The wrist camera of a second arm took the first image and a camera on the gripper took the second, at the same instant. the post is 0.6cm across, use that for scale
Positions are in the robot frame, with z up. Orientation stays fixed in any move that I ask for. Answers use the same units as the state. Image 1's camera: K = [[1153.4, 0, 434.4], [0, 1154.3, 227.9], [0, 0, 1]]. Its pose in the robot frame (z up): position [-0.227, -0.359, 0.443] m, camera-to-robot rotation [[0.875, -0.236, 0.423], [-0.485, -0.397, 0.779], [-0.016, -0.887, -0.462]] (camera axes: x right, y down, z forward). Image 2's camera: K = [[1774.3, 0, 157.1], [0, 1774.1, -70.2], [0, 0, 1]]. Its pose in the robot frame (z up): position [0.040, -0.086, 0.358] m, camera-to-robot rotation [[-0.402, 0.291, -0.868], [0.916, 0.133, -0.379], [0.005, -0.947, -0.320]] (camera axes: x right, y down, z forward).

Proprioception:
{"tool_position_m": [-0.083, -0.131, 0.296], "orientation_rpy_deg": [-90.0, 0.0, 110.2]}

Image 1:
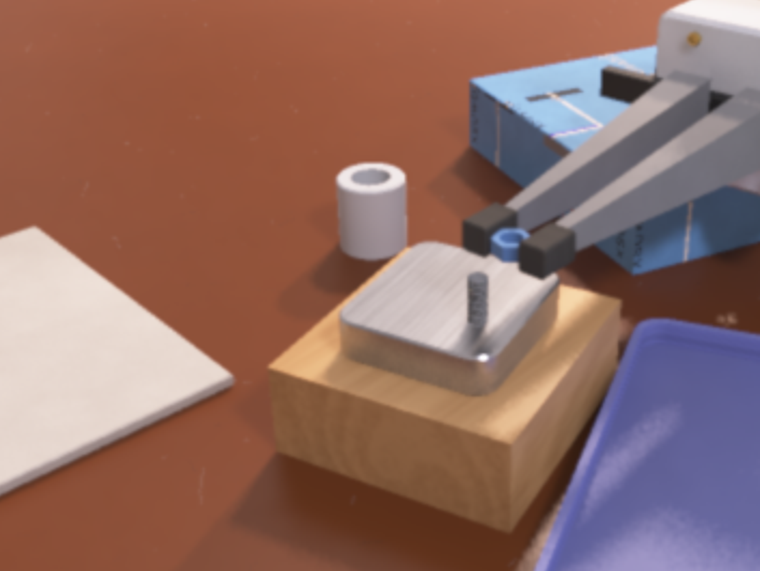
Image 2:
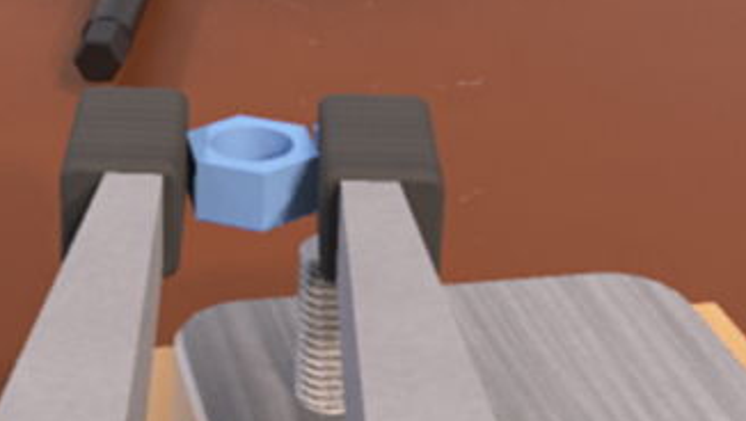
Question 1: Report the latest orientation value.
[-90.0, 0.0, 110.2]
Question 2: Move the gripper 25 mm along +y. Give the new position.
[-0.083, -0.106, 0.296]
